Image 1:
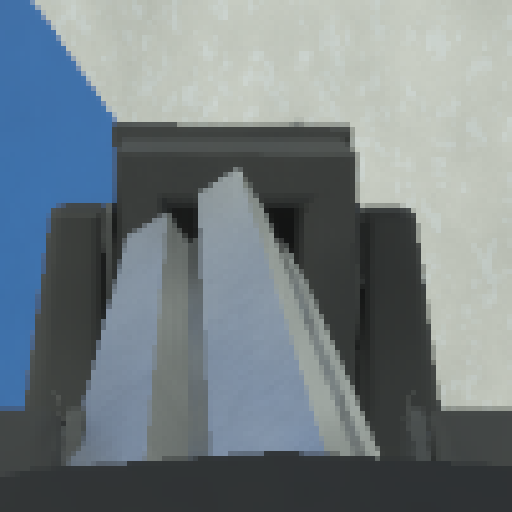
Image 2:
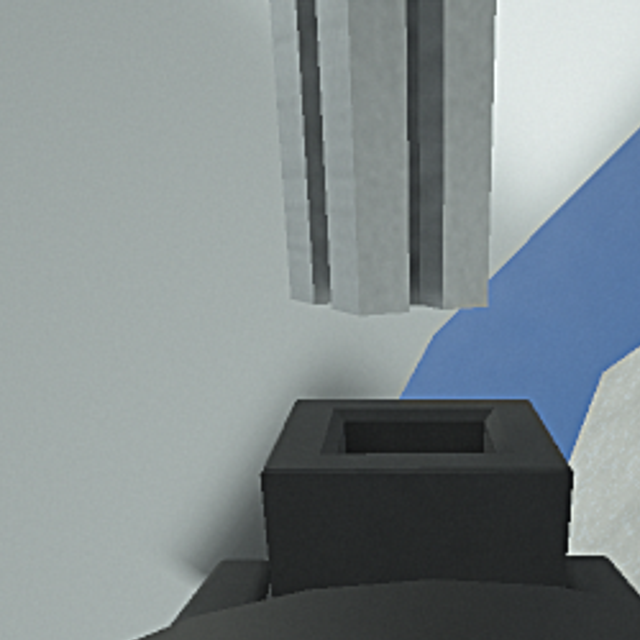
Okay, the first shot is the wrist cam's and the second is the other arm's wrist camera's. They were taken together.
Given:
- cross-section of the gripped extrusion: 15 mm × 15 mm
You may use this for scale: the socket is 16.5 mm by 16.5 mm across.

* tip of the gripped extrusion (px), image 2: [387, 302]
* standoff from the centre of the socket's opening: 12.4 mm
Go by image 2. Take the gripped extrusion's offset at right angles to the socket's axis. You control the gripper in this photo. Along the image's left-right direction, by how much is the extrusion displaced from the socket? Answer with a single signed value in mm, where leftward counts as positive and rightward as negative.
+2.8 mm
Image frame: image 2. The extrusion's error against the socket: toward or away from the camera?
Away
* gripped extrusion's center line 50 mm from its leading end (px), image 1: [227, 345]
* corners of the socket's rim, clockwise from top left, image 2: [343, 410], [485, 410], [500, 449], [333, 450]
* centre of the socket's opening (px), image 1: [238, 273]
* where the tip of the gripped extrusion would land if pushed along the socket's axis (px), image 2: [390, 420]
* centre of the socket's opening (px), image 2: [416, 428]
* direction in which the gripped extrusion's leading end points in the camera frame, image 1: [-0.09, -0.29, 0.95]
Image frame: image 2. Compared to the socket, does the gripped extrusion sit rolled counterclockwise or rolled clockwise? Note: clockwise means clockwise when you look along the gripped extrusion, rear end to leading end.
counterclockwise
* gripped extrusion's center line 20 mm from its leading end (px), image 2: [382, 77]
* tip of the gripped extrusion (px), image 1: [217, 258]
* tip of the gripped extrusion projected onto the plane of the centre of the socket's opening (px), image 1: [215, 243]
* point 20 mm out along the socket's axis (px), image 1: [244, 301]
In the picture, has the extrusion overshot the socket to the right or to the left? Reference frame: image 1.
It has overshot to the left.
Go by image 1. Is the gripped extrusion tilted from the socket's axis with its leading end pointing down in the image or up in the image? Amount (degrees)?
0°
